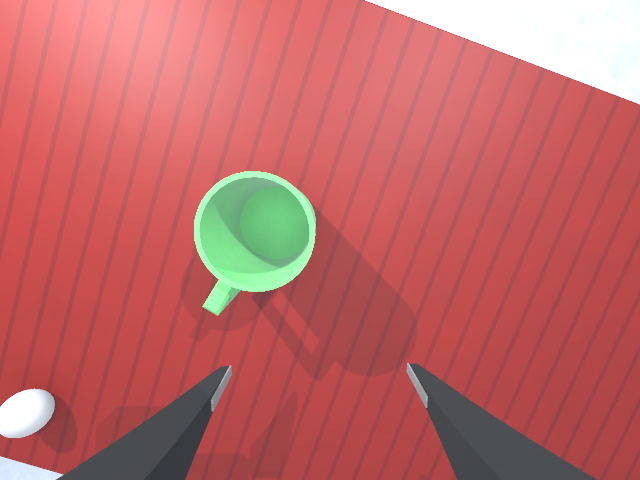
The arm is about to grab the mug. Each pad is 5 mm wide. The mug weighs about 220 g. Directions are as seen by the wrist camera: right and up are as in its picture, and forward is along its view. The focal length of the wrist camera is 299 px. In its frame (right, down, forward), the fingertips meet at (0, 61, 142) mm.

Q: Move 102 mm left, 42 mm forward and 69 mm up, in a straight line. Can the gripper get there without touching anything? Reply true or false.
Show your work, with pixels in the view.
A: Path of the gripper's tip: (319, 368) to (153, 226)
Height above the table: 147 mm to 96 mm
Nothing is in the way.
Answer: true
